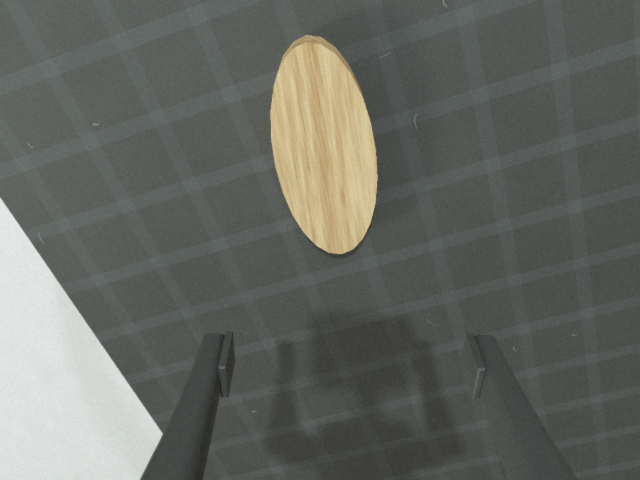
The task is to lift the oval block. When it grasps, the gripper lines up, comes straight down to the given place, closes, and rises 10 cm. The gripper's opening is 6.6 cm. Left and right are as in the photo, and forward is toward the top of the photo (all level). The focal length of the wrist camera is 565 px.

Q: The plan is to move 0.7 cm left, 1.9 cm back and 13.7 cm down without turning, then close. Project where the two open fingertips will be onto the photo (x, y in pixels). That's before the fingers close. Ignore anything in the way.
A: (257, 195) and (386, 196)

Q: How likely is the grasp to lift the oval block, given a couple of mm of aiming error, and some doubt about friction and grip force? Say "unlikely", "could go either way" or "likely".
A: likely

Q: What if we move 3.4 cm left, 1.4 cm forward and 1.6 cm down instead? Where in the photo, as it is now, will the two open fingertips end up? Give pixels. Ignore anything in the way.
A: (122, 274) and (342, 276)

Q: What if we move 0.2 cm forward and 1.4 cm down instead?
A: (240, 311) and (454, 313)

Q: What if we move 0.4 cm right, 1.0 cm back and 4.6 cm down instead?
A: (264, 283) and (443, 284)

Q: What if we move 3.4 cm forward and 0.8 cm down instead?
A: (228, 230) and (472, 232)

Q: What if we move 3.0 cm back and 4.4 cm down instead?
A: (255, 328) and (427, 329)

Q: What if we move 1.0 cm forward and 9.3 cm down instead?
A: (260, 179) and (417, 180)

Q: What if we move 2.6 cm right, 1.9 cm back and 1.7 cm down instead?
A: (323, 356) and (522, 357)
